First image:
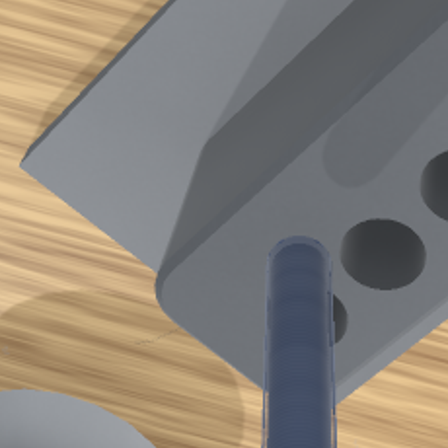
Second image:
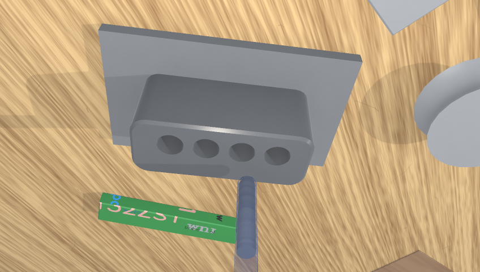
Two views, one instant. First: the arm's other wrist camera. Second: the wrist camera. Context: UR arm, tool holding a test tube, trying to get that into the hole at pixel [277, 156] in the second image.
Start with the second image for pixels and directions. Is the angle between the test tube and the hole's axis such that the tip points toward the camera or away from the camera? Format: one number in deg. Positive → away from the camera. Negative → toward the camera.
9

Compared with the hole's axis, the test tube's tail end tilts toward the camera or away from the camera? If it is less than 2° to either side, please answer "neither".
Toward

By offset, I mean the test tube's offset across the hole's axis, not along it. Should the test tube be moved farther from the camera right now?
No

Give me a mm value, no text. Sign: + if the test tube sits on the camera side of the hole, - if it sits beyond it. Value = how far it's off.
-8.1

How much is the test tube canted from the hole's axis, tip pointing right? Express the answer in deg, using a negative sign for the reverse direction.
-1
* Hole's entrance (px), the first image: (306, 318)
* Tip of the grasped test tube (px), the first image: (299, 257)
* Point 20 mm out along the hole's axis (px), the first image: (286, 420)
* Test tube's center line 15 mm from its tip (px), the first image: (299, 344)
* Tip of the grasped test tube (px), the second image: (247, 182)
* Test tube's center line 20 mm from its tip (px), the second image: (246, 216)
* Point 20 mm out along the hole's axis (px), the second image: (278, 193)
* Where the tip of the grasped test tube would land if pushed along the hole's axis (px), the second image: (247, 169)
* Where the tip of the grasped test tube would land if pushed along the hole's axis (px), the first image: (306, 224)

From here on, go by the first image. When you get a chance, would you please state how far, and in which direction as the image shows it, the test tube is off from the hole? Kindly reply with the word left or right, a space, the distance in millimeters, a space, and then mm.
left 2.4 mm

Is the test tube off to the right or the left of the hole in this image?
The left

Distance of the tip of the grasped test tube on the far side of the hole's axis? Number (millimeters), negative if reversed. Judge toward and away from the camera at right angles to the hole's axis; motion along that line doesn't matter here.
-14.9

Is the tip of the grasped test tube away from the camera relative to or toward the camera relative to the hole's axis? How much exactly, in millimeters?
Toward, 14.9 mm
